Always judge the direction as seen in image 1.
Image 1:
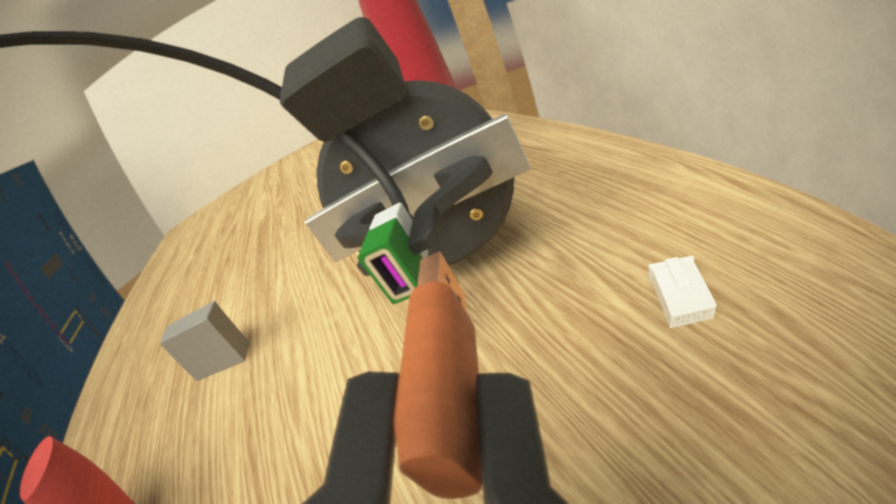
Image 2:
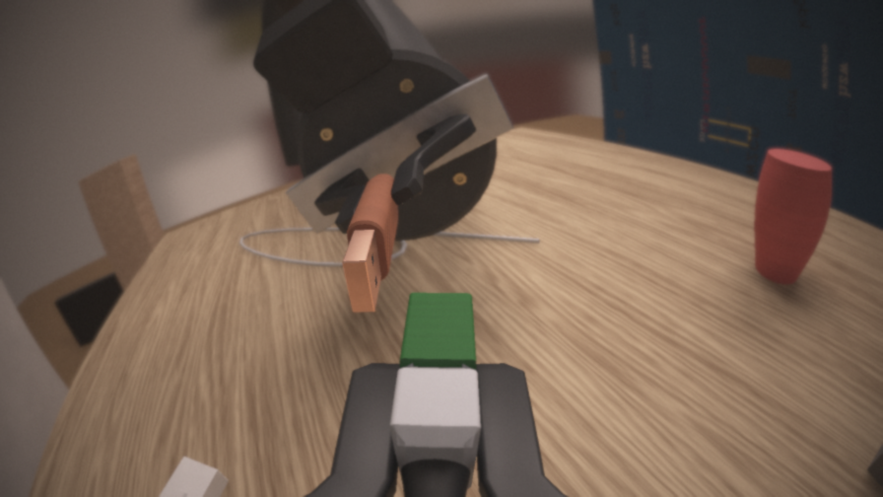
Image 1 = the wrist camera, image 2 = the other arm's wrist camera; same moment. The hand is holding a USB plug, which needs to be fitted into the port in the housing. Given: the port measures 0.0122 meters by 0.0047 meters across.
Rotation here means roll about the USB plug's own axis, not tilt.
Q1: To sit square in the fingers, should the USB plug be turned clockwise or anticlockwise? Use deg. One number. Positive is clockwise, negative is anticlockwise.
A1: +27

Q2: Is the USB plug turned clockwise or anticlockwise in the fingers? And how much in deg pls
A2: 27° anticlockwise
